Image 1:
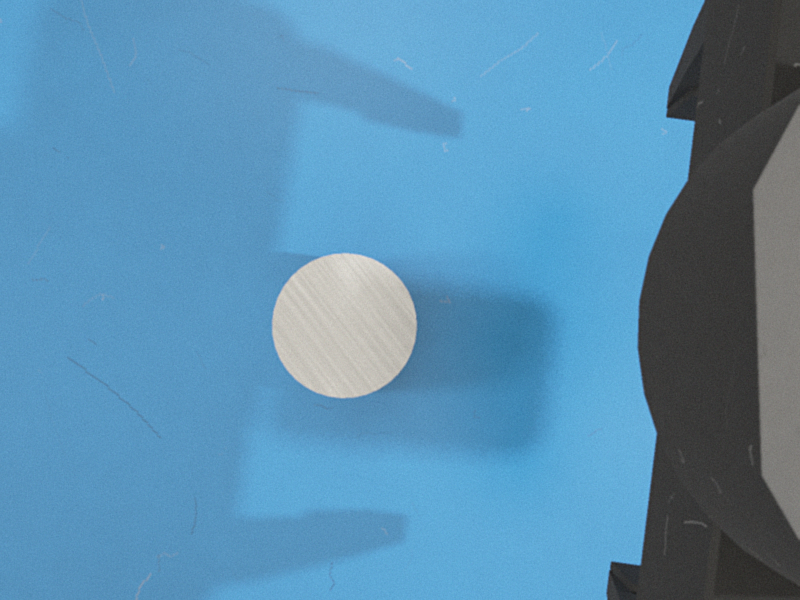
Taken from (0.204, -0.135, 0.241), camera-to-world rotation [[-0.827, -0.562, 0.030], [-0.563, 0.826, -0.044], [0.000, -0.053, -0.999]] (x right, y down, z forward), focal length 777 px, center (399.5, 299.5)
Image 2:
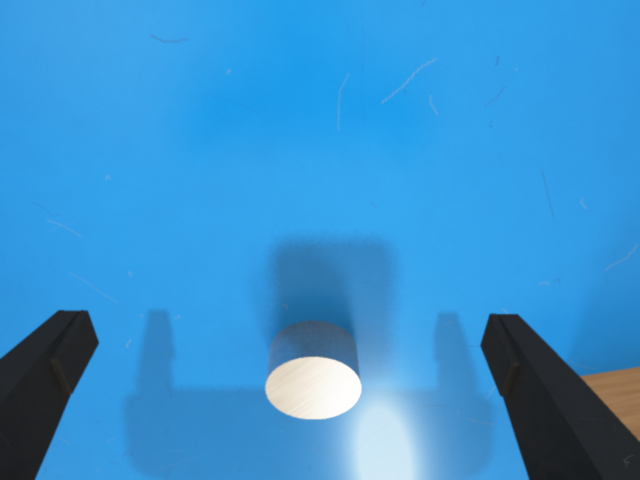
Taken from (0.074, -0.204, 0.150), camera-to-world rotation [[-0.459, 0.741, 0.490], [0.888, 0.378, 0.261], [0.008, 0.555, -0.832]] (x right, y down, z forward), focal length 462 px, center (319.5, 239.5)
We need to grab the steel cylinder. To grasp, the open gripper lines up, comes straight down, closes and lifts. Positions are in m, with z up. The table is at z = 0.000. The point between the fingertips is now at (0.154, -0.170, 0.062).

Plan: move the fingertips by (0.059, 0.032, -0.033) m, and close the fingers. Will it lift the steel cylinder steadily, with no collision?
No
